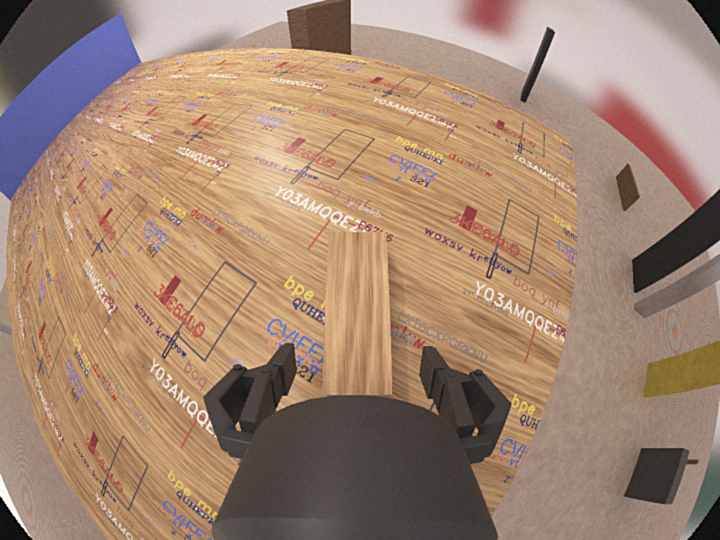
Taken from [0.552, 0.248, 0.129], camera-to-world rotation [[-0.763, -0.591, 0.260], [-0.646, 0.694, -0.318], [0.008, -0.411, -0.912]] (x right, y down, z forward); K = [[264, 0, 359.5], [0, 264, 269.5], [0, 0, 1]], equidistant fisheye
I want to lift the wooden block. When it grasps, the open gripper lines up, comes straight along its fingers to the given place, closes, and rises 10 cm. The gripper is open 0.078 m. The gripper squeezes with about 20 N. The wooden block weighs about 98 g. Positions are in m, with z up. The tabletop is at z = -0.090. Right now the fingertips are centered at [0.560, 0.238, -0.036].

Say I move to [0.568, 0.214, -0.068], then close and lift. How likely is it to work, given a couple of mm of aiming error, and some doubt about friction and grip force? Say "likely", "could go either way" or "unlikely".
likely
